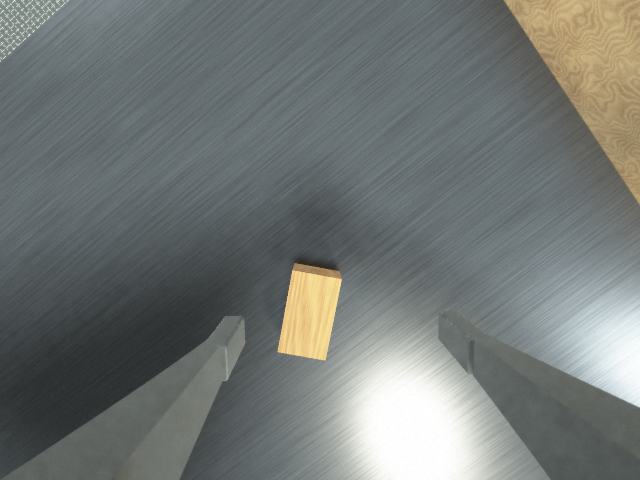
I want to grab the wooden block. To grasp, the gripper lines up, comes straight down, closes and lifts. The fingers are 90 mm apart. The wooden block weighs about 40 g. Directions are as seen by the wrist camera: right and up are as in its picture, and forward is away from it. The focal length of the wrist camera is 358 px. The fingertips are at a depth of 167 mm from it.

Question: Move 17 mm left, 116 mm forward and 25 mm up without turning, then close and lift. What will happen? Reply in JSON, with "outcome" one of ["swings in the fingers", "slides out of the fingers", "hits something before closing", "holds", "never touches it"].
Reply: {"outcome": "slides out of the fingers"}

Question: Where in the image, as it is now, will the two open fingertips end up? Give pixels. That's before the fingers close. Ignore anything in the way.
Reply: [253, 261] and [367, 258]
